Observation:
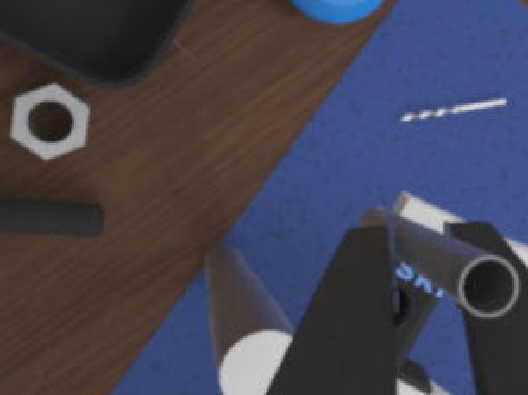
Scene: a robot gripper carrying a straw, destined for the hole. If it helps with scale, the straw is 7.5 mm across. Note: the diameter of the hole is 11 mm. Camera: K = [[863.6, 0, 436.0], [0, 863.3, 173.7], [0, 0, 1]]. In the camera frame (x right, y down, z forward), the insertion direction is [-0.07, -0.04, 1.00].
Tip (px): [376, 223]
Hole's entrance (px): [387, 306]
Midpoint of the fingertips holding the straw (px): [418, 232]
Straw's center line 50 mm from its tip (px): [421, 248]
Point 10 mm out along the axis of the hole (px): [388, 314]
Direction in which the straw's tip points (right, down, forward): [-0.22, -0.03, 0.98]
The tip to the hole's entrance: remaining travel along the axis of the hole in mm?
Unclear from nearly end-on: probably 8 to 30 mm. A side view would help.
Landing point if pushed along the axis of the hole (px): [376, 216]
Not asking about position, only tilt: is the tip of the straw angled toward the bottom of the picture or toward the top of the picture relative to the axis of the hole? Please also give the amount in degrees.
0°
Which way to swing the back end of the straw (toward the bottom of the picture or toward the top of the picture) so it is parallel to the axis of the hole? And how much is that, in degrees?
0°
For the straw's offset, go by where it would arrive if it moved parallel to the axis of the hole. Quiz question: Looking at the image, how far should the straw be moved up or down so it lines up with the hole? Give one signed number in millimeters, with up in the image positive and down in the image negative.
-22.3 mm
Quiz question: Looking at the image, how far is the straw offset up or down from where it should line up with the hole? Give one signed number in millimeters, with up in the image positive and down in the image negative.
+22.3 mm
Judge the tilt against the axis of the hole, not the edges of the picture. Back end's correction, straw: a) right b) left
b
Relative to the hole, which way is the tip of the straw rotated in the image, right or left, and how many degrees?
Left, 9 degrees
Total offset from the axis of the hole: 22.4 mm
